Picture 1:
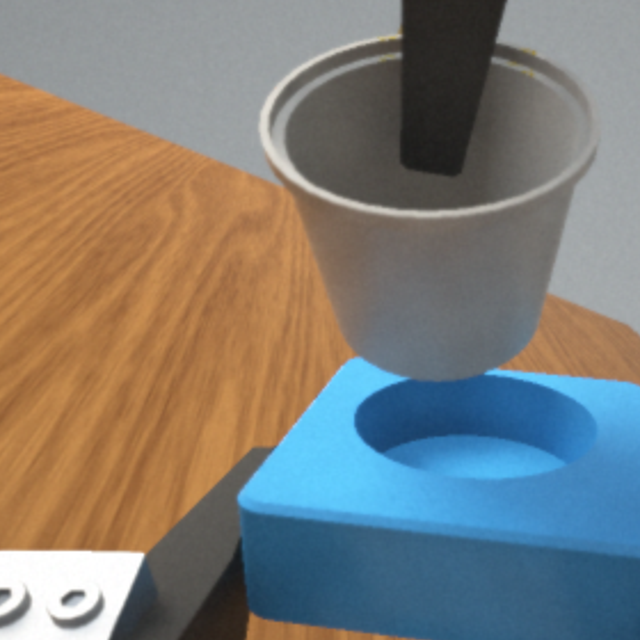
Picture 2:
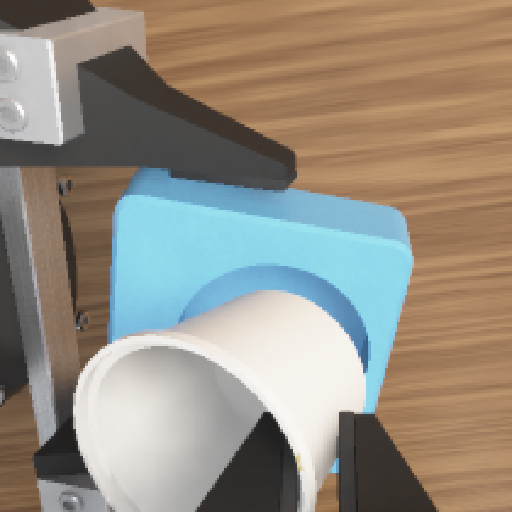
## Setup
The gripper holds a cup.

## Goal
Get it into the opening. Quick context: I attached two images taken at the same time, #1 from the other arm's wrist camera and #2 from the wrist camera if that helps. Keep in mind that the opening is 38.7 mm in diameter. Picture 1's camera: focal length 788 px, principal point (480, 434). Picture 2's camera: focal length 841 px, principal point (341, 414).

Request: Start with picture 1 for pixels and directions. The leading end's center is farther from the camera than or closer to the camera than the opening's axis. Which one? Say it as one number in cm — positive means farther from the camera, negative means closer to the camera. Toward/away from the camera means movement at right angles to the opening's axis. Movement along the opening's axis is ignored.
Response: +0.3

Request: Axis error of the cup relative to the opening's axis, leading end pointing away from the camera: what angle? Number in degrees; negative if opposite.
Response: +25.8

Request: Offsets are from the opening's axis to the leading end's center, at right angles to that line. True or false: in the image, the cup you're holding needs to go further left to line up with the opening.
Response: False
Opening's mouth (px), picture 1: (476, 418)
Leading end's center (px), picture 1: (439, 305)
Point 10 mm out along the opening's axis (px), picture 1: (479, 359)
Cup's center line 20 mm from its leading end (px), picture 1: (434, 193)
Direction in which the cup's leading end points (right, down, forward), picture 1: [-0.01, 0.62, 0.79]
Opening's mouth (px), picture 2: (272, 354)
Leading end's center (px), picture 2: (285, 373)
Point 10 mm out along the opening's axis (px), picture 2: (269, 381)
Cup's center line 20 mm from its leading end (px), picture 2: (226, 426)
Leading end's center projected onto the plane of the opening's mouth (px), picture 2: (288, 325)
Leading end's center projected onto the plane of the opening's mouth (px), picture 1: (436, 408)
